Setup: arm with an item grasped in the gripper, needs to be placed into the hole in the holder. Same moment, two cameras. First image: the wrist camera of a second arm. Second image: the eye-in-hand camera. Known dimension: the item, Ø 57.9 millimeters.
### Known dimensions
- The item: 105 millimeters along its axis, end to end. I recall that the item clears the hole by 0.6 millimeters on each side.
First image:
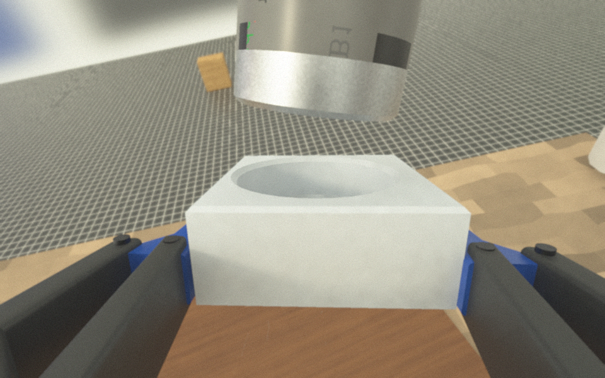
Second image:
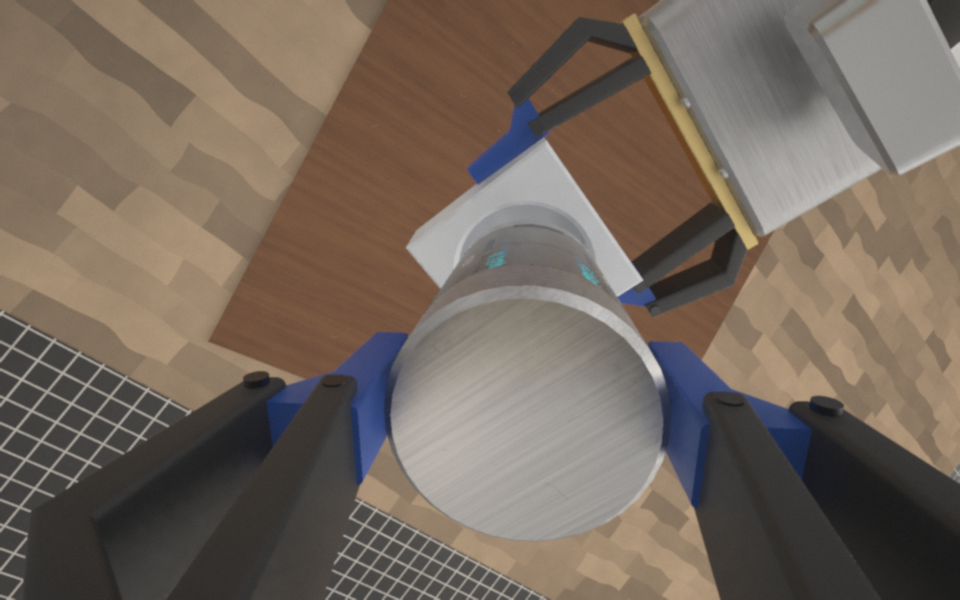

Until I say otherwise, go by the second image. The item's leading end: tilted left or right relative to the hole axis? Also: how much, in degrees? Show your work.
Leading end at (526, 291)
50 mm back along its center line: (525, 333)
If it were straight, that would be at (532, 352)
The difference has a component of 5.3 px left
At about 3.27 px/mm, that's 5.3 / 3.27 = 1.6 mm
Its rear end leans asin(1.6 / 50) = 2° that way, so its leading end points right
Final answer: Right, 2°
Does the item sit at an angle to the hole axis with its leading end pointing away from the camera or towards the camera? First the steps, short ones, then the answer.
Leading end at (526, 291)
50 mm back along its center line: (525, 333)
If it were straight, that would be at (532, 352)
The difference has a component of 18.7 px towards the camera
At about 2.88 px/mm, that's 18.7 / 2.88 = 6.5 mm
Its rear end leans asin(6.5 / 50) = 7° that way, so its leading end points away from the camera
Final answer: Away
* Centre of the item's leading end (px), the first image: (314, 108)
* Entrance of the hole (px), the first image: (314, 172)
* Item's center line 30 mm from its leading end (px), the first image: (326, 16)
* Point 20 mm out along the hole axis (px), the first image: (314, 118)
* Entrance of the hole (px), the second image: (524, 271)
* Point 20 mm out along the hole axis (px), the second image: (525, 288)
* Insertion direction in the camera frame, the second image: [0.07, -0.39, 0.92]
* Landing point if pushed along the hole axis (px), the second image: (524, 271)
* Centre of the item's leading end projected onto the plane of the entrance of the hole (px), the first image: (314, 172)
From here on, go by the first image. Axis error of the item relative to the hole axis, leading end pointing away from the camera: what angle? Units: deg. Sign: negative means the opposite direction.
+2
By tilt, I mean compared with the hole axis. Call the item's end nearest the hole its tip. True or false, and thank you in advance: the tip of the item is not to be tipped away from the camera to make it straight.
True
